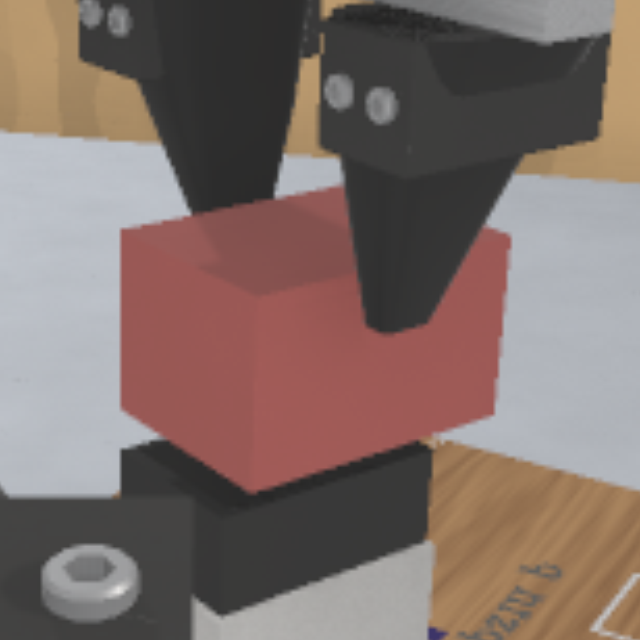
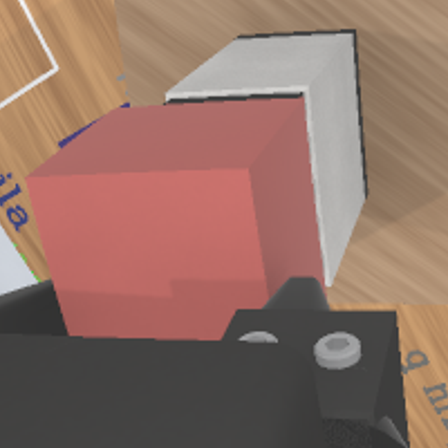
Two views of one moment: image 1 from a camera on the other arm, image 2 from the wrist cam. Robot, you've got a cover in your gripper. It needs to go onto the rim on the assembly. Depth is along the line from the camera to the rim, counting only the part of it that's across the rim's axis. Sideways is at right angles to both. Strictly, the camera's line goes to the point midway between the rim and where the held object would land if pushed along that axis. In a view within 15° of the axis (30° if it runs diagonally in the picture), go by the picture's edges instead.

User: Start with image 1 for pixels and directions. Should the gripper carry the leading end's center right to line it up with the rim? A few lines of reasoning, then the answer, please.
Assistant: Leading end at x=308, y=414, rim at x=277, y=449
Gap along the axis ≈ 6.7 mm
Pushed straight on, it lands at x=306, y=453
Its miss has a component of 29.1 px right
Scale that way ≈ 6.36 px/mm
Offset = 29.1 / 6.36 = 4.6 mm
Answer: no
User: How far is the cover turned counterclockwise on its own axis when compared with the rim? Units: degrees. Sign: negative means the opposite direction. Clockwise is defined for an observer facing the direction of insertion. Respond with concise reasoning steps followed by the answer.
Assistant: Across its leading end, its midline runs from x=183, y=451 to x=421, y=380
Matched to the rim, that would run from x=183, y=451 to x=421, y=380
So it's rolled about 0°
Answer: 0
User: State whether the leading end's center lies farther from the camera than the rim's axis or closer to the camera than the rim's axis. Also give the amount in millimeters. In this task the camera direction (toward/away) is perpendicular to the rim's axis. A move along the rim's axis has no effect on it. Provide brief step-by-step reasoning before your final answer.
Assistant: Image 1: leading end at x=308, y=414, rim at x=277, y=449
Image 2: leading end at x=225, y=233, rim at x=221, y=232
Let g be the gap along the axis, d the offset away from image 1's camera, and s the offset to the right in image 1
s ≈ 4.6 mm
In image 1 it looks 5.6 mm out along the axis: 0.9 g + 0.44 d = 5.6
In image 2 it looks 0.7 mm across the axis (right is positive): -1.0 d - 0.02 s = 0.7
Solving: g = 6.6 mm, d = -0.8 mm
Answer: 0.8 mm closer
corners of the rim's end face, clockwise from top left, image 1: x=120, y=450, x=323, y=390, x=433, y=449, x=222, y=519
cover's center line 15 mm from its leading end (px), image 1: x=312, y=324
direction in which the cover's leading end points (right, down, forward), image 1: [-0.02, 0.91, 0.42]
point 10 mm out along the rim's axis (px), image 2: x=204, y=258
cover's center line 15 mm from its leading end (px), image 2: x=197, y=276
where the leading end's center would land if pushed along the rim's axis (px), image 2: x=237, y=216
